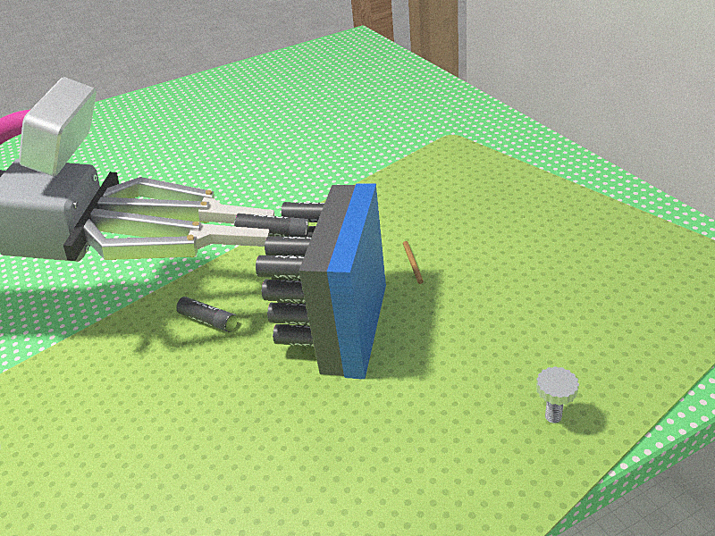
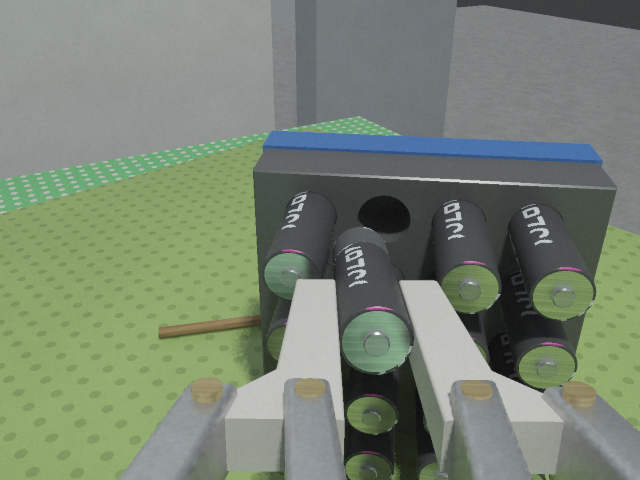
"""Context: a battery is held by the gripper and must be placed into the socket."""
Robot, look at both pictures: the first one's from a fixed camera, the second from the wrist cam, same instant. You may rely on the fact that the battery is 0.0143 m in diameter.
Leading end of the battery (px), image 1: [307, 229]
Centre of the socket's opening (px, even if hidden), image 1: [322, 229]
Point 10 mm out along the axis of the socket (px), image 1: [308, 229]
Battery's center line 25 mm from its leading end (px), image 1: [272, 226]
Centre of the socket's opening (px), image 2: [383, 219]
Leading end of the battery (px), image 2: [359, 252]
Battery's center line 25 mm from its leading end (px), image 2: [366, 289]
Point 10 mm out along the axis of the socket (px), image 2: [382, 236]
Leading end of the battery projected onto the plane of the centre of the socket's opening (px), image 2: [362, 231]
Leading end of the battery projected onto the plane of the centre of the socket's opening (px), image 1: [325, 229]
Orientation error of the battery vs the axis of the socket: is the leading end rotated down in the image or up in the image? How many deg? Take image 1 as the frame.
3 degrees down
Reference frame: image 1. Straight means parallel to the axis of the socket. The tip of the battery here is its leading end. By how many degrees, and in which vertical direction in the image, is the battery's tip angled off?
3° down
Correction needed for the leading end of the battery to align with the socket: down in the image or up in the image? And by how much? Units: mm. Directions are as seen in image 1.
0.3 mm down
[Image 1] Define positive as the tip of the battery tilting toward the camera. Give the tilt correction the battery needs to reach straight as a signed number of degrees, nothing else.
12
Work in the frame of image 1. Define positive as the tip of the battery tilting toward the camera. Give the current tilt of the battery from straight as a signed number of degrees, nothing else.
-12
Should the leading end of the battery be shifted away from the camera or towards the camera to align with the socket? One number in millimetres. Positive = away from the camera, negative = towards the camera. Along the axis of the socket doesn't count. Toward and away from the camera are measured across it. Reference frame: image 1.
-7.0
